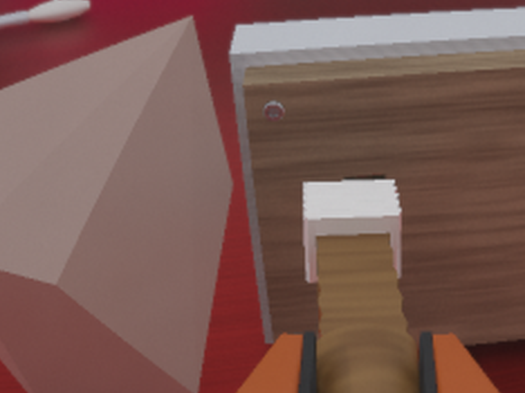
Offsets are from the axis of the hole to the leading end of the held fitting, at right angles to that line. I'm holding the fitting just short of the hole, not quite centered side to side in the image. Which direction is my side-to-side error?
Leftward.
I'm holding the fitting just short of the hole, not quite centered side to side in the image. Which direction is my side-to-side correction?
Rightward.
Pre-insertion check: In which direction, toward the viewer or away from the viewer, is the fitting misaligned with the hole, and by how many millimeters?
Toward the viewer, 3.3 mm
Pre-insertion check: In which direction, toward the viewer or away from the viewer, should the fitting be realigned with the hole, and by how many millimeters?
Away from the viewer, 3.3 mm
